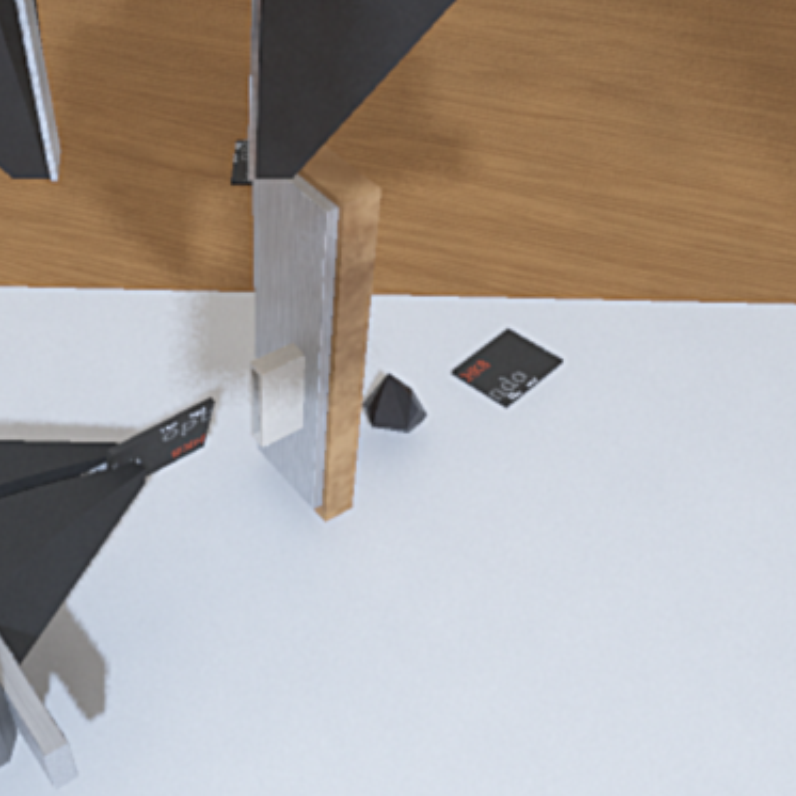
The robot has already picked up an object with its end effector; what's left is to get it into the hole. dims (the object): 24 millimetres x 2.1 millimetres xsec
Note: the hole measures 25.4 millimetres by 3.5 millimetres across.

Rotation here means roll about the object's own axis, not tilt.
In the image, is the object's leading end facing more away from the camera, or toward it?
away

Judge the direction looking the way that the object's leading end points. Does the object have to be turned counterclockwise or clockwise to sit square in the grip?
counterclockwise
